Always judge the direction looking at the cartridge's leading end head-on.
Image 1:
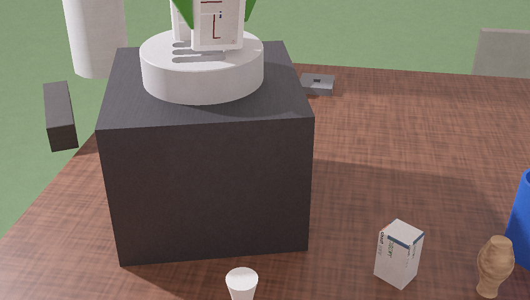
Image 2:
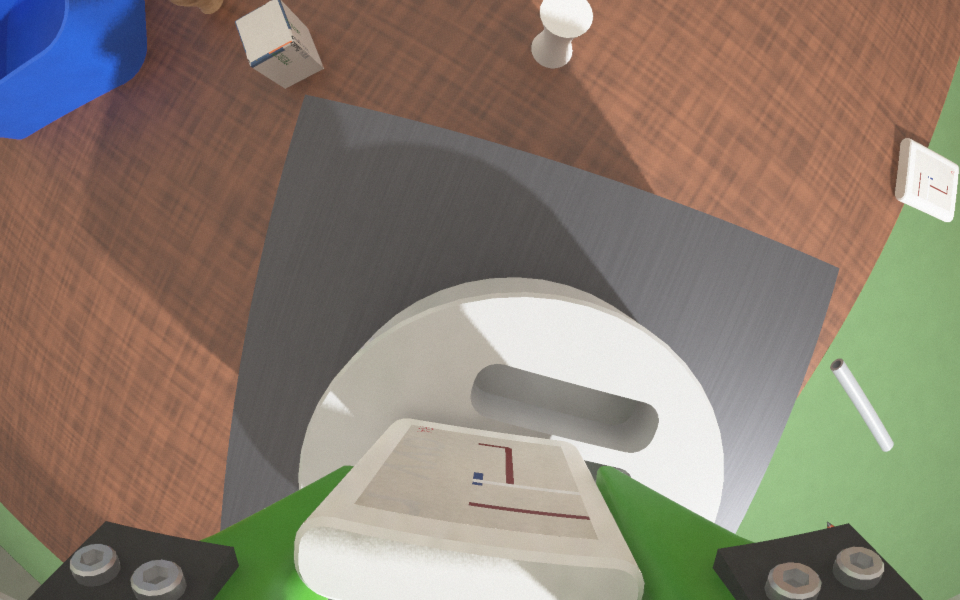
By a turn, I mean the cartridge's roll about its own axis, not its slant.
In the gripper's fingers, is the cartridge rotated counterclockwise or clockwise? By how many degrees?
counterclockwise, 8°
